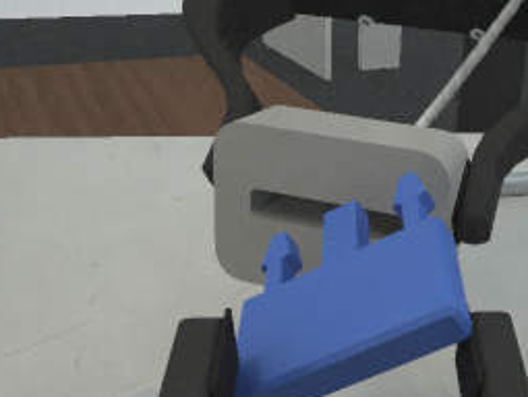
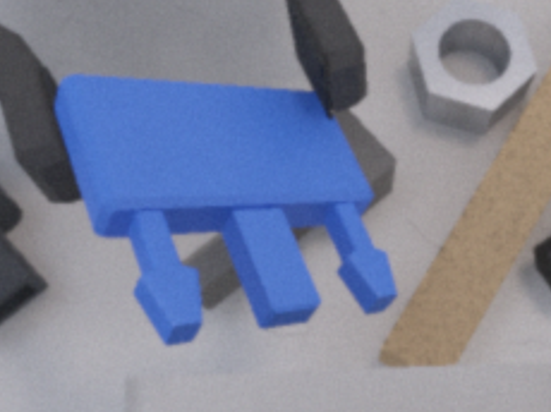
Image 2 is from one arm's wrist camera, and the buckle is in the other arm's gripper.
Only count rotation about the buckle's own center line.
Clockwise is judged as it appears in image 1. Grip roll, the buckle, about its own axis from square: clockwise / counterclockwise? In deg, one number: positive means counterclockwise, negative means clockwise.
30

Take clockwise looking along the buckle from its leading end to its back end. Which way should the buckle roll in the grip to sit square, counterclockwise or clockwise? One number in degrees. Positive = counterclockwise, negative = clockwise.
30

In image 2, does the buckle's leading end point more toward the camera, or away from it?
Toward
